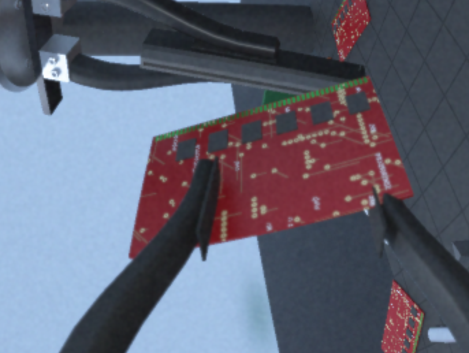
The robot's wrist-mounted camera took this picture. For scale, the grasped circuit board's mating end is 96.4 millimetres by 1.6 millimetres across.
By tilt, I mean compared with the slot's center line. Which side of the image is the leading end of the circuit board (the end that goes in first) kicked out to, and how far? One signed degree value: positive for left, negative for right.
7°

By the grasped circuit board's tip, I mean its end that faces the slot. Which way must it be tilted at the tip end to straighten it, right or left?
right

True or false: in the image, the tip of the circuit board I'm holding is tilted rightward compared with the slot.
False

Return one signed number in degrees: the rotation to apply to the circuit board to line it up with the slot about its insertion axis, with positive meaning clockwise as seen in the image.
27

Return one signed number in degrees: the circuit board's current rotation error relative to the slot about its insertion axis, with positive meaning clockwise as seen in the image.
-27

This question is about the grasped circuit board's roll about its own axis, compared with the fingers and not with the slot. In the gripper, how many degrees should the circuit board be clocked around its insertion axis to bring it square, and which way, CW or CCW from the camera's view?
15° CW

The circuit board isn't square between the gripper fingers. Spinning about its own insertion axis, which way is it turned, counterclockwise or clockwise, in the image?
counterclockwise

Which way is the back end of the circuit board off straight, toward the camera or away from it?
Toward the camera, by 2°.

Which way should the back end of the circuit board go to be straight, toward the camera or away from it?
Away from the camera, by 2°.

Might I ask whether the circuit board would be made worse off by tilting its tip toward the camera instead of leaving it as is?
No

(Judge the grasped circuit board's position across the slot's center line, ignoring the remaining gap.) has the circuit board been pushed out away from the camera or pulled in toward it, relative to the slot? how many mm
pushed out away from the camera, 4 mm

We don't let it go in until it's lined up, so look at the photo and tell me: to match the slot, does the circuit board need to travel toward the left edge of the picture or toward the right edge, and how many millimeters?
Toward the left edge, 4 mm

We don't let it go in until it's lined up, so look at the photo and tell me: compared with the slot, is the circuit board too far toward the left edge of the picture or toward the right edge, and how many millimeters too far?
Toward the right edge, 4 mm
